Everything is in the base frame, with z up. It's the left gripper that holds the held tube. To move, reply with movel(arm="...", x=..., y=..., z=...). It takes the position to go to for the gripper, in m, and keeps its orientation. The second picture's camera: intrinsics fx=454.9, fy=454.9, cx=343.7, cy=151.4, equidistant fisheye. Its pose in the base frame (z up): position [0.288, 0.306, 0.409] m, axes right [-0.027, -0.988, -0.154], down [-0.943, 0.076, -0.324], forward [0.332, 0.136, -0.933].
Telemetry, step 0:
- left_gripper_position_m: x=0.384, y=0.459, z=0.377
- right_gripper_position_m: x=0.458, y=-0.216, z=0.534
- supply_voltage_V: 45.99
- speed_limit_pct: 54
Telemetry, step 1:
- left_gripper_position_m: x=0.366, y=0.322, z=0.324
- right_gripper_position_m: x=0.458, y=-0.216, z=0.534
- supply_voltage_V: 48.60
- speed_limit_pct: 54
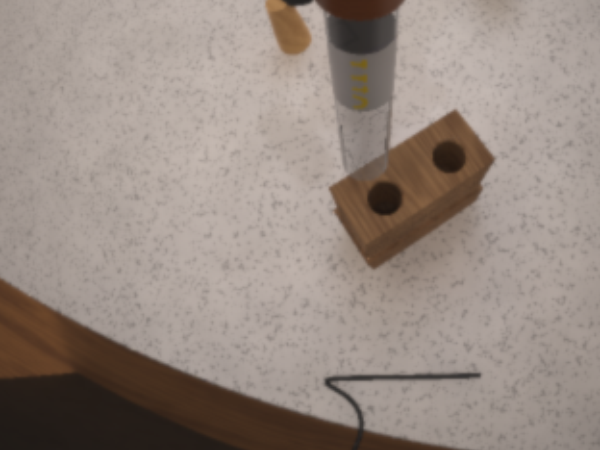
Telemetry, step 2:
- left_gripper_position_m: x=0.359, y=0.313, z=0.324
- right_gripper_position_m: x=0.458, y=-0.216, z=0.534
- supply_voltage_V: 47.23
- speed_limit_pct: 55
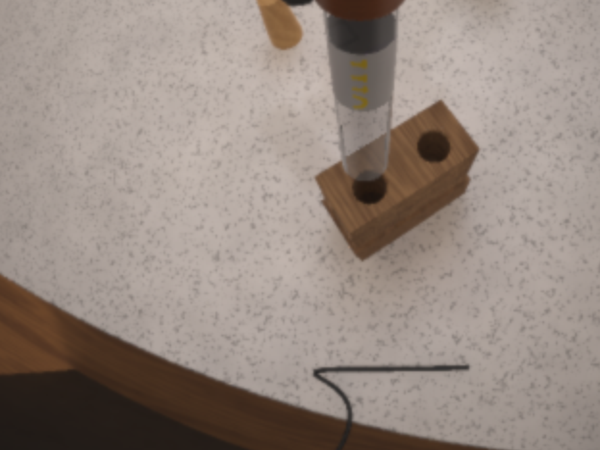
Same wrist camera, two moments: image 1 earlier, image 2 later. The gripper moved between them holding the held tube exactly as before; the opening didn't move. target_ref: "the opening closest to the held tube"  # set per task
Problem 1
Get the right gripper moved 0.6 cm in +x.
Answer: movel(arm="right", x=0.464, y=-0.216, z=0.534)
